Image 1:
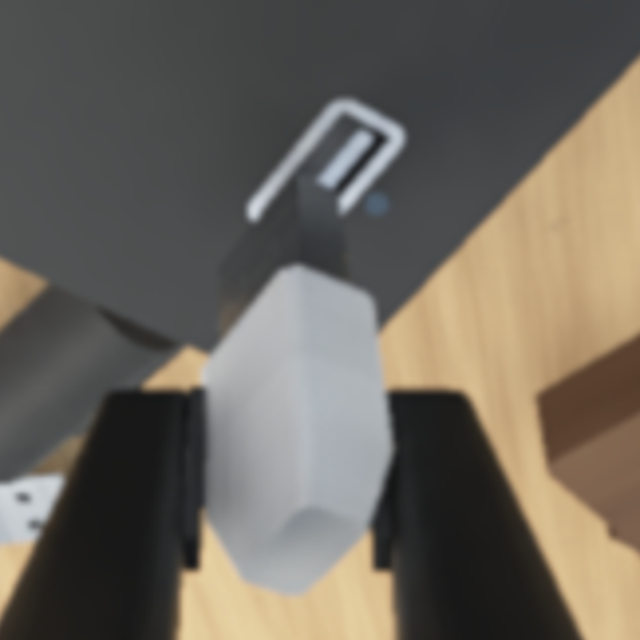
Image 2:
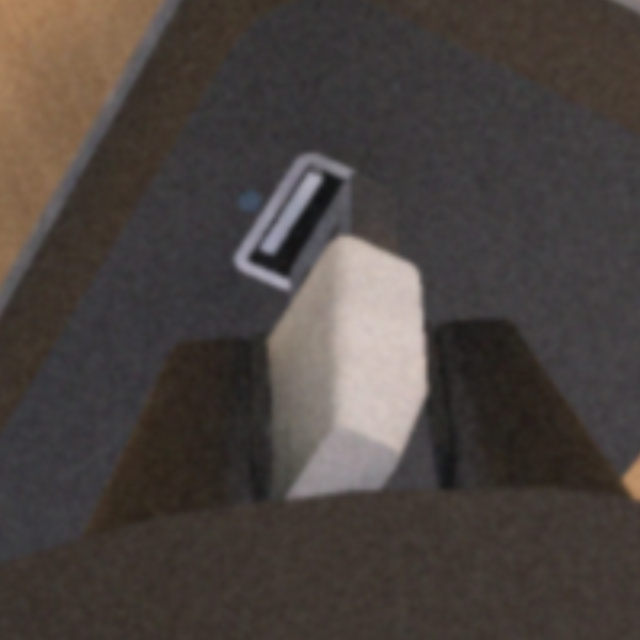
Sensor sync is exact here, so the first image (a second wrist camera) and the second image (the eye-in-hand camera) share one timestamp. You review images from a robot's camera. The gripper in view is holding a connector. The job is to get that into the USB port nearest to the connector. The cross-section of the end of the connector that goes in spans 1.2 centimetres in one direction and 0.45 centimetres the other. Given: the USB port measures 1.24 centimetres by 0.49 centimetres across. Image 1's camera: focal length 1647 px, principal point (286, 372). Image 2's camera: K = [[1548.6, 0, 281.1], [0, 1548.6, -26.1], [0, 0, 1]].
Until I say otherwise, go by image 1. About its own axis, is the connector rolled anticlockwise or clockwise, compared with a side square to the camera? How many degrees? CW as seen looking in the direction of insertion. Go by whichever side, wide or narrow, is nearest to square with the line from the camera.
Clockwise, 35°

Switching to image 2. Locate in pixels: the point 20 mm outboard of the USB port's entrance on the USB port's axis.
(305, 362)

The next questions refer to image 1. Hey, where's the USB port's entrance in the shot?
(324, 174)

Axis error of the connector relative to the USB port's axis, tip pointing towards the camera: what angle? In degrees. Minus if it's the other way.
2

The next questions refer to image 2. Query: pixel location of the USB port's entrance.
(299, 222)

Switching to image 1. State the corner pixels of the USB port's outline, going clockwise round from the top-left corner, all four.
(343, 109), (393, 136), (307, 236), (259, 211)

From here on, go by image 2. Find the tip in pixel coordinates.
(342, 231)

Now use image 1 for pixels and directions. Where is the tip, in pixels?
(277, 229)

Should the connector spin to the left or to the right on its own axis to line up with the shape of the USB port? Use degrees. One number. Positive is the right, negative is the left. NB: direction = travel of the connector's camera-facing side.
1

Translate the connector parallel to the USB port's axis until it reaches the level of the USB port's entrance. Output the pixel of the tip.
(277, 193)

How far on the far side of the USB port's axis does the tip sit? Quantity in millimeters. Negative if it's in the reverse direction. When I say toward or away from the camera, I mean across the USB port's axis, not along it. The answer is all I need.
1.8

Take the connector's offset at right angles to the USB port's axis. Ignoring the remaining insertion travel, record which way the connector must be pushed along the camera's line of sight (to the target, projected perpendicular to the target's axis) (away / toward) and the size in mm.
Toward, 1.8 mm

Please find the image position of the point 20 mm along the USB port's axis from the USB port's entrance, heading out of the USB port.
(329, 343)

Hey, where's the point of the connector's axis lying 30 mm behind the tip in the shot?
(299, 522)

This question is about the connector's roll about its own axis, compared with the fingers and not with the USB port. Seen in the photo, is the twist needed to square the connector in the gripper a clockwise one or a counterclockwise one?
It's a counterclockwise twist.

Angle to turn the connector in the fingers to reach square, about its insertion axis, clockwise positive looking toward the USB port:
-32°

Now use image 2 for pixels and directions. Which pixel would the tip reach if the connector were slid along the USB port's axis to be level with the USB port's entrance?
(340, 202)

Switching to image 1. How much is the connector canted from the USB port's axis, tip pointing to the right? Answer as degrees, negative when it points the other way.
-3

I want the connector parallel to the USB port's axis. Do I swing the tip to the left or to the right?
Right

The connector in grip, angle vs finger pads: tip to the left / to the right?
Left

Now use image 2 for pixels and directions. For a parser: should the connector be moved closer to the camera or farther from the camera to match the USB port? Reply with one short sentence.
It should be moved farther from the camera.

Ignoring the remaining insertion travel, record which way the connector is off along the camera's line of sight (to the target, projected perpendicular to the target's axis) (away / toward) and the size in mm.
Toward, 1.9 mm

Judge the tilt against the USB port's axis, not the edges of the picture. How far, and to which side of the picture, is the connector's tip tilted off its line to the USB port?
3° to the right

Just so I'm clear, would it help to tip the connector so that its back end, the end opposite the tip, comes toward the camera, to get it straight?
No

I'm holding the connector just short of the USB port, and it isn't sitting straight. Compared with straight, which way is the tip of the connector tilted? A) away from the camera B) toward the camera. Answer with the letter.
A
